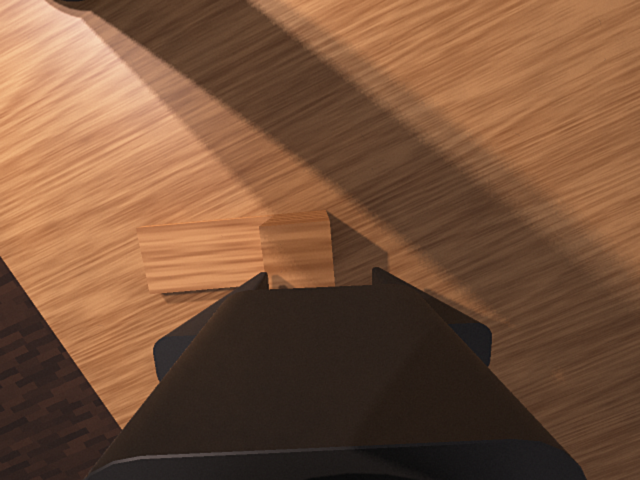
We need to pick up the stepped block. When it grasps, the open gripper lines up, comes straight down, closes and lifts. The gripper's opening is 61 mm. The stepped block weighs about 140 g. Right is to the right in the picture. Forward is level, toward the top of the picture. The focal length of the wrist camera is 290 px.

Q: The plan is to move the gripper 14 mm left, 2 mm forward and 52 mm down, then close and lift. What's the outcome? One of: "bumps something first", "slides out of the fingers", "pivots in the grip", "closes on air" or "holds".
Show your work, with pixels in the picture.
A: Open fingertips: (261, 259) and (340, 255)
Their height above the table: 27 mm
Way in: clear.
The fingers overlap it by 45 mm from their tips.
Width at the pads: 42 mm
Once gripped, the pads press on it head-on.
Weight: about 140 g
Center of mass: (273, 254), 22 mm horizontally from the middle of where it's gripped
The pads can hold that.
Answer: holds

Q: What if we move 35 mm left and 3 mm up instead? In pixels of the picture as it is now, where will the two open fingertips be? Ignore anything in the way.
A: (207, 287) and (312, 283)

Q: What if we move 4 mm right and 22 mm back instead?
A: (276, 319) and (376, 315)

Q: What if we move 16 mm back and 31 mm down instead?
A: (276, 292) and (362, 288)

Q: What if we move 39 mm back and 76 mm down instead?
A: (284, 298) and (353, 295)
